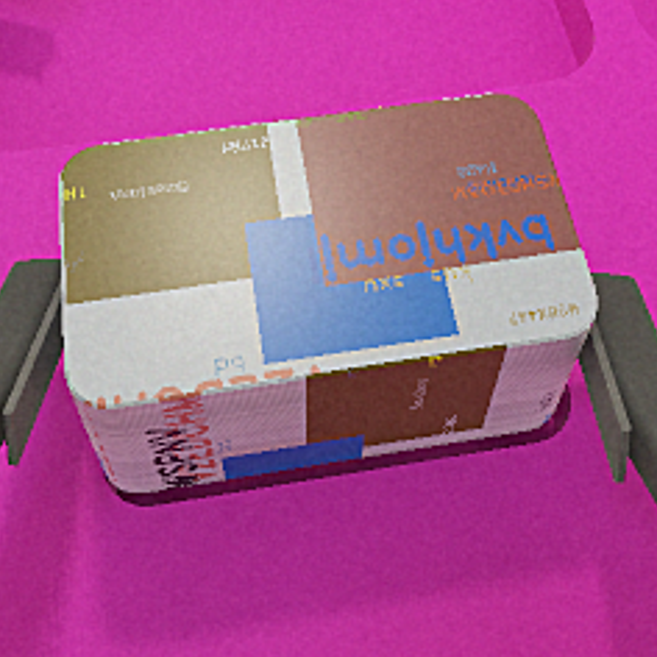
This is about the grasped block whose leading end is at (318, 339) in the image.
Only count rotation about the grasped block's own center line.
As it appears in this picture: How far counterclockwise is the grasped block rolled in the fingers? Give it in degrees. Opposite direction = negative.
11
